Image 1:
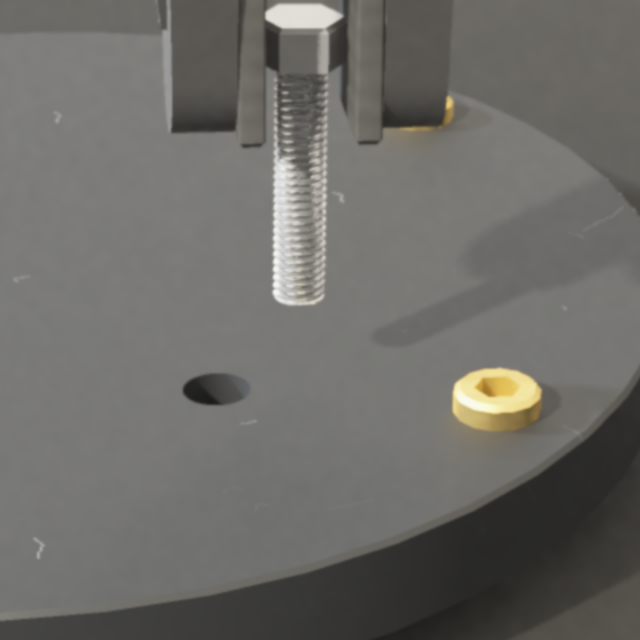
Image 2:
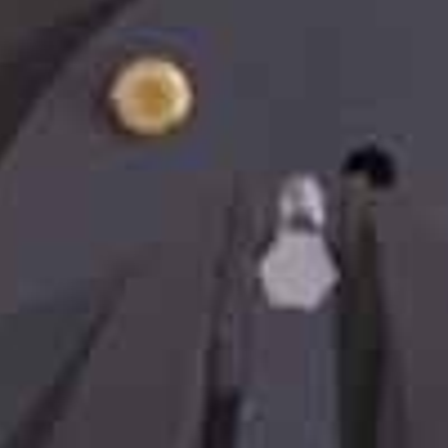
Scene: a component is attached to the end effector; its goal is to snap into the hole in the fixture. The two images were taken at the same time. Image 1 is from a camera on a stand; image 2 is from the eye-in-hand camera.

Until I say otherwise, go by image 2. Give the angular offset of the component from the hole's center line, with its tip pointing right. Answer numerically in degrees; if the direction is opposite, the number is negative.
1
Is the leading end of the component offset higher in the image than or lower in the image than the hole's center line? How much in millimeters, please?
0 mm
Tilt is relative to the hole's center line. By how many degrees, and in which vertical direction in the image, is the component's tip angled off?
2° up
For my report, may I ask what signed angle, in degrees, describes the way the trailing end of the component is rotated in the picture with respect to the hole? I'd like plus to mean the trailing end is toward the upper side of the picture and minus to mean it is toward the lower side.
-2°
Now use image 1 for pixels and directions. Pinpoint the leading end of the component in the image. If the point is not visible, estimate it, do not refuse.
(299, 296)
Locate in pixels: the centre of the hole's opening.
(216, 389)
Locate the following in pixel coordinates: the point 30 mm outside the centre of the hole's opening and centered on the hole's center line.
(207, 28)
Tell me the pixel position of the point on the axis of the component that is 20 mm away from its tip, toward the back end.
(301, 53)
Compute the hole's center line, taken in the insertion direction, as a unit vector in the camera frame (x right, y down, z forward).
[-0.03, 0.89, 0.46]
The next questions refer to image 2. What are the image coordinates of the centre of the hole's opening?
(368, 172)
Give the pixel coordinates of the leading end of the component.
(300, 196)
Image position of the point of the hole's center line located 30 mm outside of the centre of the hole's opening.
(388, 256)
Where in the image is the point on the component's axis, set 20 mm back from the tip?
(297, 261)
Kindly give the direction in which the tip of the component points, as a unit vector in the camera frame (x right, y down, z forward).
[-0.07, -0.28, 0.96]
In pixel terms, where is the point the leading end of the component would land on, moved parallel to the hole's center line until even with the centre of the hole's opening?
(299, 179)
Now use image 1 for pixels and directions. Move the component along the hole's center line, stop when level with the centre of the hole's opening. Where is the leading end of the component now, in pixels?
(299, 377)
